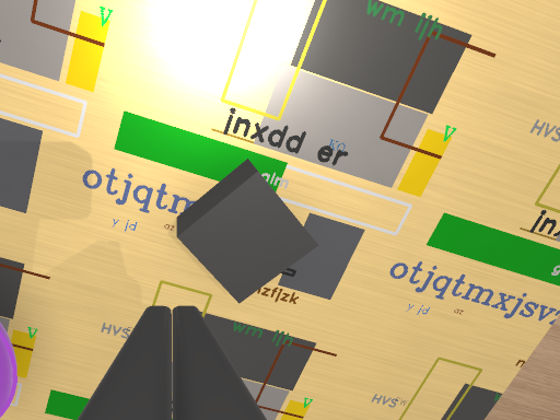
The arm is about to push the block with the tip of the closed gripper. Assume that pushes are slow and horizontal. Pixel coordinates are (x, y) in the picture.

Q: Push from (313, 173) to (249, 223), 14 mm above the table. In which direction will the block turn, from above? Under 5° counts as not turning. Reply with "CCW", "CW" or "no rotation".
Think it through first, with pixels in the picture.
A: In the picture, it goes mostly left.
The center of mass is at (243, 230).
The push's line passes through the center of mass.
Pushing left, through the center of mass, slides it with almost no turn.
Answer: no rotation
